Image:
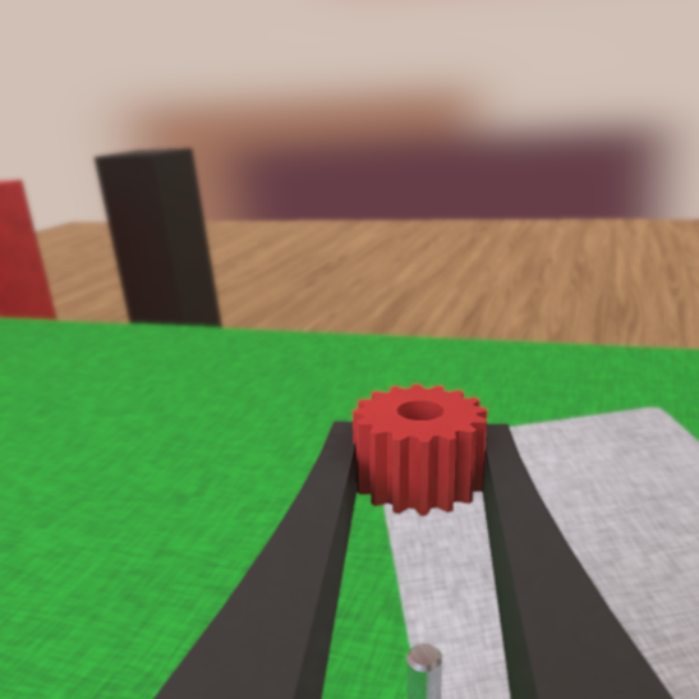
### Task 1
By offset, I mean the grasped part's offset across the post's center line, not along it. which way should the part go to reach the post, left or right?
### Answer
right
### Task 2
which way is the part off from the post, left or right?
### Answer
left
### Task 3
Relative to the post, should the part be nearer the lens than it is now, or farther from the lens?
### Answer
Nearer
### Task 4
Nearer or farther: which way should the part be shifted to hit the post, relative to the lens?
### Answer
Nearer
